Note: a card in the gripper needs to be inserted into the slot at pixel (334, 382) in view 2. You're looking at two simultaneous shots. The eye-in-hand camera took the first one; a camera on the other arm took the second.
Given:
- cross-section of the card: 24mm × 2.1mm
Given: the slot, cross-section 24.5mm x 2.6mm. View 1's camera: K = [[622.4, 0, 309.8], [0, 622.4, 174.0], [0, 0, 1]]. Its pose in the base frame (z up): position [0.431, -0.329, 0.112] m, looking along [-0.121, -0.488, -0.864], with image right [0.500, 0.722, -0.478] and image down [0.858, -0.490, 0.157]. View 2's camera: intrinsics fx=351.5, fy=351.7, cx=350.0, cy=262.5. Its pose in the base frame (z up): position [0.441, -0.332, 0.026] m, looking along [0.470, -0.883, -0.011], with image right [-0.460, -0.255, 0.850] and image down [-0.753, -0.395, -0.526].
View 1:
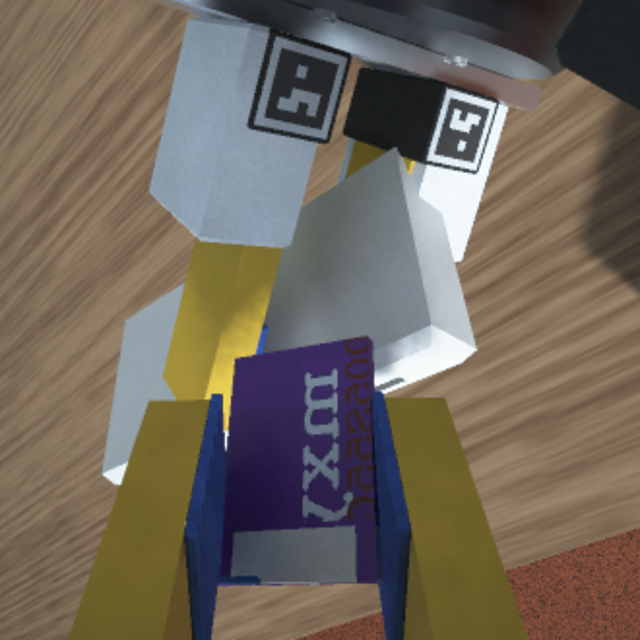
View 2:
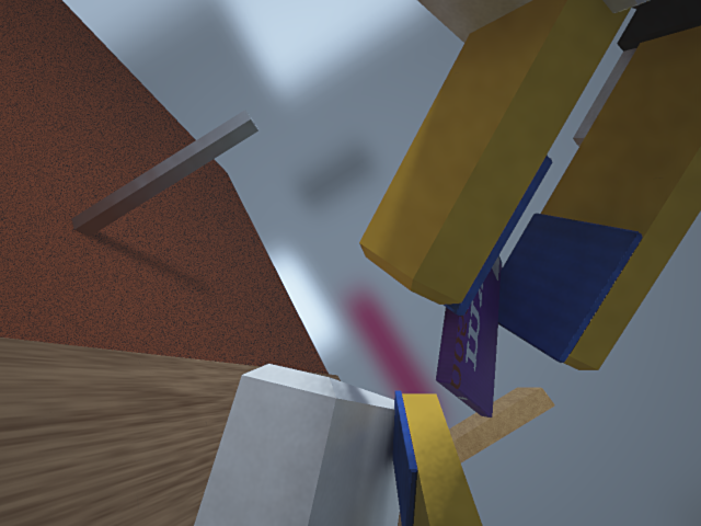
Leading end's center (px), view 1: (301, 349)
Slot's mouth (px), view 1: (353, 399)
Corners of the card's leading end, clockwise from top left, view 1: (234, 357), (367, 335), (372, 339), (241, 362)
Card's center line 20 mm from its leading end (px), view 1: (297, 484)
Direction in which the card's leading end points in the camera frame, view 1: [0.02, -0.79, 0.61]
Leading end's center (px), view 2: (467, 402)
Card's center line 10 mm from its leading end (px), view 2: (473, 340)
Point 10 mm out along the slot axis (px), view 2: (345, 334)
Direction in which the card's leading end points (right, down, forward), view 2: [-0.24, 0.87, -0.44]
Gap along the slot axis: 1 mm
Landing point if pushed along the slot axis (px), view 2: (467, 411)
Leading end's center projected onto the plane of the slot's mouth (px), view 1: (301, 341)

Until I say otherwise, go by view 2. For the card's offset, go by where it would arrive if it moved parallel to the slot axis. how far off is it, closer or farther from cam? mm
closer, 14 mm

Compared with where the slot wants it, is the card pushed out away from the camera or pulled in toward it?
Pulled in

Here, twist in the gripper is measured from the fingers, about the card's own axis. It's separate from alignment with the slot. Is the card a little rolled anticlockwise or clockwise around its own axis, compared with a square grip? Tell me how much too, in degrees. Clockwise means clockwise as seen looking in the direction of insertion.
27° anticlockwise

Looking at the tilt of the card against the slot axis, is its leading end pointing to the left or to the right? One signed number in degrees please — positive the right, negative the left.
-1

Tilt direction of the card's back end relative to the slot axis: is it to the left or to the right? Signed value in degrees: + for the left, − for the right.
-1

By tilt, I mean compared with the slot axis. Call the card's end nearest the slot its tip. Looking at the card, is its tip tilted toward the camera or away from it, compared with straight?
toward

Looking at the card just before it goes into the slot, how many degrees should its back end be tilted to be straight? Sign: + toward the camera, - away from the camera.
+6°

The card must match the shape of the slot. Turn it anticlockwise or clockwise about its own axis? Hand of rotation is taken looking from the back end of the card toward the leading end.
Anticlockwise

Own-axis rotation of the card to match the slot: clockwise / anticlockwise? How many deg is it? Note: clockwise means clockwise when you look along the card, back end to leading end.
17° anticlockwise

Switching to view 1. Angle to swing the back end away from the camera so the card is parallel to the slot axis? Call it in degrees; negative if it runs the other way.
-4
